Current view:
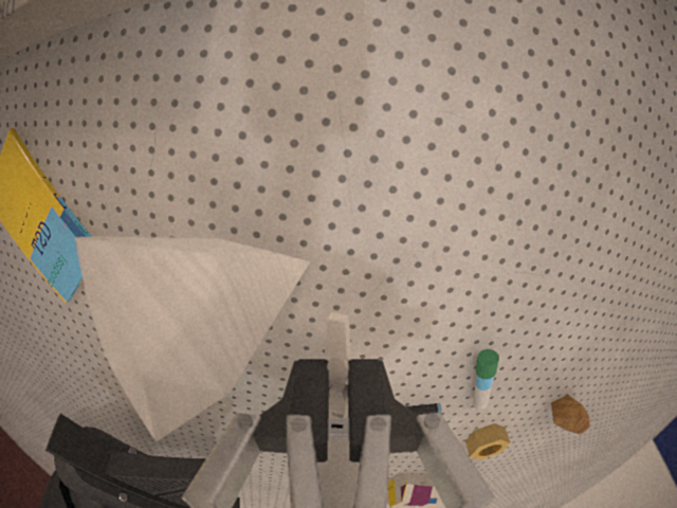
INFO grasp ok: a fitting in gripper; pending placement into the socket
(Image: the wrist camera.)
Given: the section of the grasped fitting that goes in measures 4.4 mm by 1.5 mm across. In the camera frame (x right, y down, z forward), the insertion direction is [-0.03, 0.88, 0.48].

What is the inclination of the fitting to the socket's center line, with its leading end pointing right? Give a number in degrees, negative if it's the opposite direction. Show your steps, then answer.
Leading end at (338, 415)
50 mm back along its center line: (337, 317)
If it were straight, that would be at (343, 318)
The difference has a component of 6.1 px left
At about 3.62 px/mm, that's 6.1 / 3.62 = 1.7 mm
Its back end leans asin(1.7 / 50) = 2° that way, so its leading end points right
Final answer: 2
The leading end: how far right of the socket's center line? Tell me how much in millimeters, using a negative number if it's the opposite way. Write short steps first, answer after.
Leading end at (338, 415), socket at (337, 426)
Gap along the axis ≈ 10.9 mm
Pushed straight in, it lands at (337, 429)
Its miss has a component of 0.2 px right
Scale that way ≈ 2.46 px/mm
Offset = 0.2 / 2.46 = 0.1 mm
Final answer: 0.1
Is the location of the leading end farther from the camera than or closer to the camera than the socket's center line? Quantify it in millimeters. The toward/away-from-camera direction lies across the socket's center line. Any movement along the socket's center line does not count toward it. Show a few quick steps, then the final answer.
Leading end at (338, 415), socket at (337, 426)
Gap along the axis ≈ 10.9 mm
Pushed straight in, it lands at (337, 429)
Its miss has a component of 3.1 px closer to the camera
Scale that way ≈ 2.02 px/mm
Offset = 3.1 / 2.02 = 1.5 mm
Final answer: 1.5 mm closer
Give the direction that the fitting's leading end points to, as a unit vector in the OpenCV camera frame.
[0.00, 0.88, 0.48]
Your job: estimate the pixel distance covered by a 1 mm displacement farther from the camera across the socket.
2.0
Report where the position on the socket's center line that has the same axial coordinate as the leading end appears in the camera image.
(338, 412)
